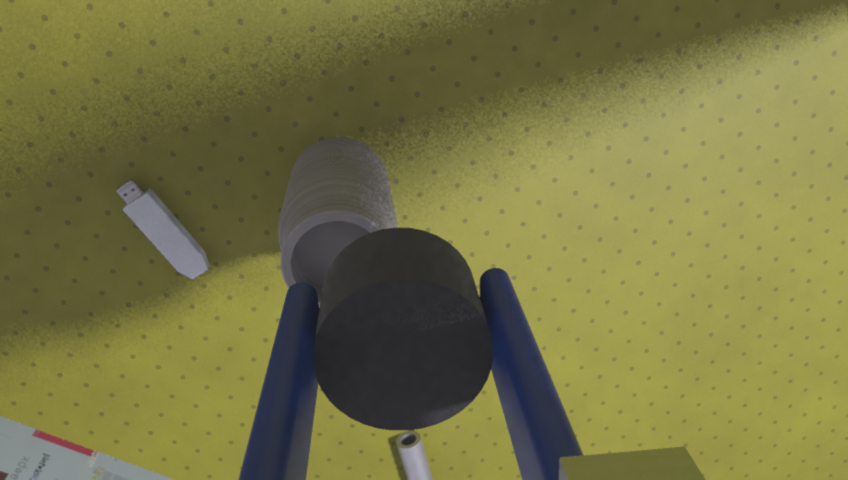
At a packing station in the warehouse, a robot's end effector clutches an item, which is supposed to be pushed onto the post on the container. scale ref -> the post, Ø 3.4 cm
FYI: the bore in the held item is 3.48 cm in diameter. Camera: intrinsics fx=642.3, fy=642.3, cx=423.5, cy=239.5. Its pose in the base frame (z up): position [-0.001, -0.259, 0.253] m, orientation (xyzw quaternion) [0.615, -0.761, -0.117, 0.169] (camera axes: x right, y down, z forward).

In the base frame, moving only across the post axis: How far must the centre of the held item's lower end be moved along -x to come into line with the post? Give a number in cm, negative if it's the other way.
0.3
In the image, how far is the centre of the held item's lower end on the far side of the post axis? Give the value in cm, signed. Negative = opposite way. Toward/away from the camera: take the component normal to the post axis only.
-0.6
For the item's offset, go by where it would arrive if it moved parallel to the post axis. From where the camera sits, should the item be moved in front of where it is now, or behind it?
behind
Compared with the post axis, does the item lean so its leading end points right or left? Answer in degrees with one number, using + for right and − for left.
2
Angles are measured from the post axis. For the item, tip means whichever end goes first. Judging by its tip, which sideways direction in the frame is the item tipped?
Right
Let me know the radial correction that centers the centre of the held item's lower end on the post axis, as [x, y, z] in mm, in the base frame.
[-3.4, 16.7, 0.0]
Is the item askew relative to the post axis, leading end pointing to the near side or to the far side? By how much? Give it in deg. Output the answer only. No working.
near side, 1°
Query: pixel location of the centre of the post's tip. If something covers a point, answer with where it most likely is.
(338, 264)
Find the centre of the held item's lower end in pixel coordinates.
(399, 297)
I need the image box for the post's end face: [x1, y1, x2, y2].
[282, 213, 392, 311]
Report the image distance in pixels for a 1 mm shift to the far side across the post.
3.0
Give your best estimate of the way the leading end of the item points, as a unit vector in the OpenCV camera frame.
[-0.07, -0.41, 0.91]
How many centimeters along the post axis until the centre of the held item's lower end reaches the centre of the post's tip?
3.5 cm
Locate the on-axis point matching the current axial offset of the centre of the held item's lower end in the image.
(336, 323)
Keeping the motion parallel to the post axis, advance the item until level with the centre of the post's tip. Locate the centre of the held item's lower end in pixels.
(390, 242)
